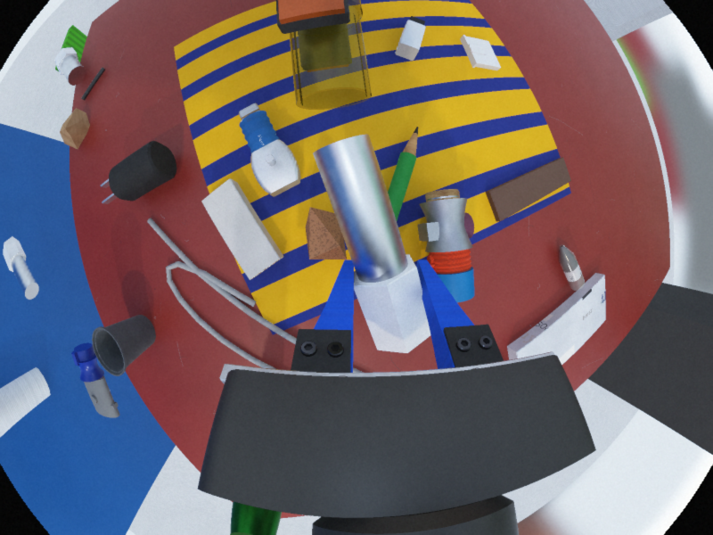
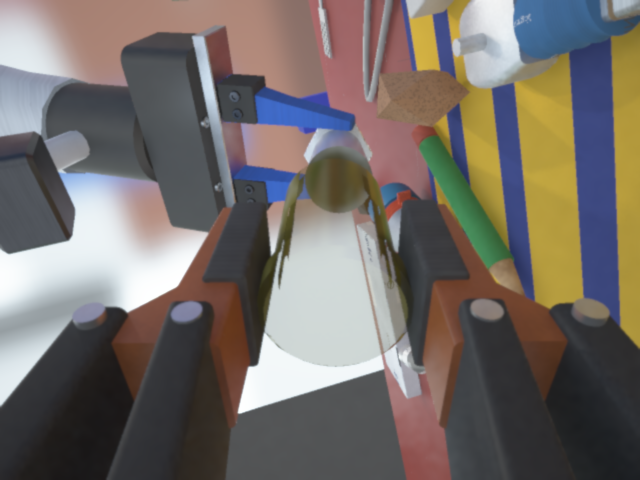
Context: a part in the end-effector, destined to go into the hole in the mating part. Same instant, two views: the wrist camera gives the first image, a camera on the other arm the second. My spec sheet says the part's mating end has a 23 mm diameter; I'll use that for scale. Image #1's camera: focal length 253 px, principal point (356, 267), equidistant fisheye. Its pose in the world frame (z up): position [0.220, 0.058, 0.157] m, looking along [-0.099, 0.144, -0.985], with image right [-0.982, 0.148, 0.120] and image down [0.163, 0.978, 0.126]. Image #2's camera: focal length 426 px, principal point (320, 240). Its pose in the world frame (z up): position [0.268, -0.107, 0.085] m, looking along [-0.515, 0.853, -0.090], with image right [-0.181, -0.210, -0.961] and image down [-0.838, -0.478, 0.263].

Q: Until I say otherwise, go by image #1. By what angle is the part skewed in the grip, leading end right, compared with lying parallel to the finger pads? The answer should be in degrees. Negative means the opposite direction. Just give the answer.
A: -18
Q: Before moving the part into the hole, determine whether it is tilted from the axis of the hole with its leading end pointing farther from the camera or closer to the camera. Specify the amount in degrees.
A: 0°
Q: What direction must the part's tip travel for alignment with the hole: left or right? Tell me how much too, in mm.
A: 0 mm
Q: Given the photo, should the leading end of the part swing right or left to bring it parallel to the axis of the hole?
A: Right
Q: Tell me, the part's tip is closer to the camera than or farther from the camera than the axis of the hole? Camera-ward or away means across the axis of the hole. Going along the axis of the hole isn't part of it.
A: Farther
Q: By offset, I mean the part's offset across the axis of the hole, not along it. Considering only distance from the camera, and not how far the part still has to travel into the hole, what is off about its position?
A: It is too far from the camera
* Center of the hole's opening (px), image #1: (333, 99)
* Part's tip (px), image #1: (340, 144)
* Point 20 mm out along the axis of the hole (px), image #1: (340, 147)
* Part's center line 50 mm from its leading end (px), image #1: (379, 257)
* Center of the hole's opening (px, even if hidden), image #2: (333, 204)
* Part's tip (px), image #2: (338, 180)
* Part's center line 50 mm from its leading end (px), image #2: (338, 157)
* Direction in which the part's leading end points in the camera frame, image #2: [-0.04, 0.34, -0.94]
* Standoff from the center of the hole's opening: 18 mm
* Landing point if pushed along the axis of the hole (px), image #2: (339, 205)
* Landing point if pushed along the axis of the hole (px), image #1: (335, 100)
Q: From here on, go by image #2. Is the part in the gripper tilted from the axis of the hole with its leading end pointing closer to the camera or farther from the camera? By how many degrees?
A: Closer, 12°
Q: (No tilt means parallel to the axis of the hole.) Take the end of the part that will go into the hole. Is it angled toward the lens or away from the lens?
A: Toward the lens
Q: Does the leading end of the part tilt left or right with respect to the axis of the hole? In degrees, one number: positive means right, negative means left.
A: 0
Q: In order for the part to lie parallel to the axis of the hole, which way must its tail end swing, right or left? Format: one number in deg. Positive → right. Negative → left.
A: 0
